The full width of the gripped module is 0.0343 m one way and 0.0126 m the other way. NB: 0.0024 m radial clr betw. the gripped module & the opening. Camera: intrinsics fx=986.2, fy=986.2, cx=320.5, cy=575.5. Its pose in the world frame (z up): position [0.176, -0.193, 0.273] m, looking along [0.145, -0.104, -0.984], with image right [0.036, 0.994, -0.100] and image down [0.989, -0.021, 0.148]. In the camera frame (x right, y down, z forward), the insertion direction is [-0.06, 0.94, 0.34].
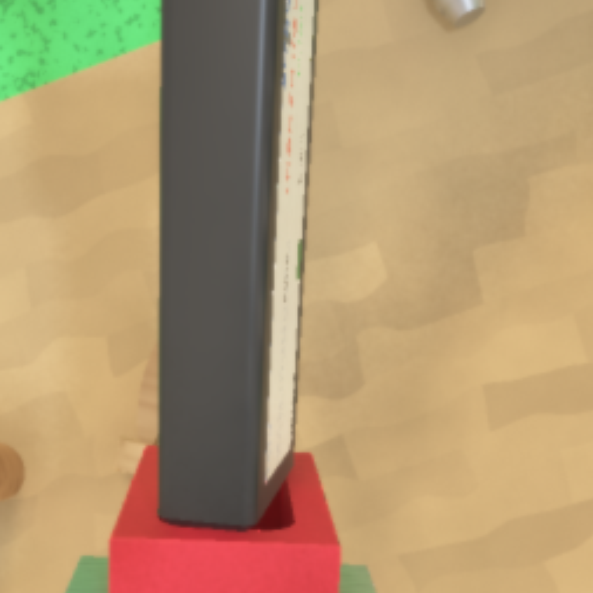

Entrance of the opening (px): (228, 487)
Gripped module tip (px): (232, 495)
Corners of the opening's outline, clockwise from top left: (174, 453), (283, 458), (296, 531), (156, 526)
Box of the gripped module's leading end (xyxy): [165, 465, 286, 532]
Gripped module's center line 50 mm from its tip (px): (245, 99)
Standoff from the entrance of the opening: 0.1 mm
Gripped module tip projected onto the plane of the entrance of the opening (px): (232, 496)
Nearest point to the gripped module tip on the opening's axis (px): (228, 486)

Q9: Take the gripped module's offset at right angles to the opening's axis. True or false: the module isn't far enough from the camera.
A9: True

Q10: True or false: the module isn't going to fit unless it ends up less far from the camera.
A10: False

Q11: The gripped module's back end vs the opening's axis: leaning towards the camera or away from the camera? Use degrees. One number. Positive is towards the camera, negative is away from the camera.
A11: 0

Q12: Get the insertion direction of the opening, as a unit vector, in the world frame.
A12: [0.97, -0.12, -0.19]

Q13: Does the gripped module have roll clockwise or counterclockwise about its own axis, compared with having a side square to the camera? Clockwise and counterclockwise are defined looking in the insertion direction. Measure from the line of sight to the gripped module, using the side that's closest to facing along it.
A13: Clockwise

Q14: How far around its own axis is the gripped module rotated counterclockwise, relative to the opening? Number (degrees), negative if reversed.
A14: -12

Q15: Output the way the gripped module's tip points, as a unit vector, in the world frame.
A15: [0.97, -0.12, -0.19]
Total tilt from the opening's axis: 0°
